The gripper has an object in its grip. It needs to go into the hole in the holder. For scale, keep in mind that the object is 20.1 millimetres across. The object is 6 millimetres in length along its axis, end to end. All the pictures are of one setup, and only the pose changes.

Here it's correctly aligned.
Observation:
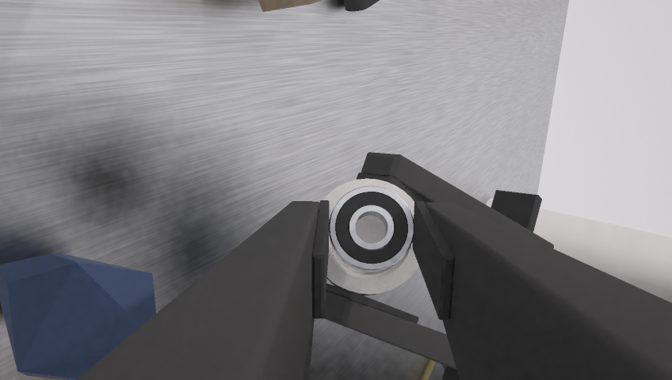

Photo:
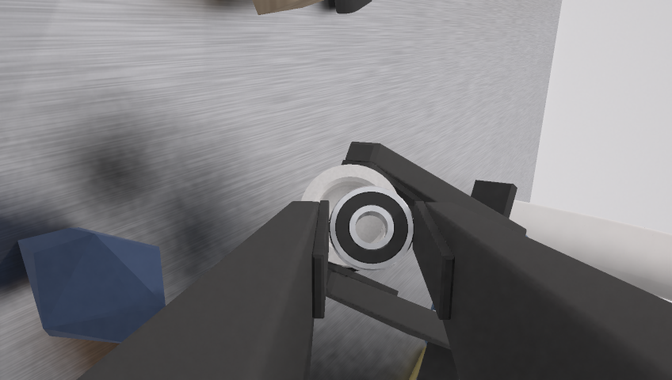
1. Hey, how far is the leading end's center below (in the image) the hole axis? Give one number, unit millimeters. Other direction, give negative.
8.2
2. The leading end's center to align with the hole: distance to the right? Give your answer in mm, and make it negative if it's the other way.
-4.3
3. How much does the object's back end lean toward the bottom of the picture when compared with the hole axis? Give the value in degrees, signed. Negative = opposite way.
0
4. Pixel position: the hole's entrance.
(350, 214)
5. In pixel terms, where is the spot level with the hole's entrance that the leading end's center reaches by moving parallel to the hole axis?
(365, 241)
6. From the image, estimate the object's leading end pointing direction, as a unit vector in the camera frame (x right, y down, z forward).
[0.01, 0.20, 0.98]
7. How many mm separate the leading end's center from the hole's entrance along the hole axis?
Hard to tell from nearly end-on: probably 13 to 29 mm. A side view would help.
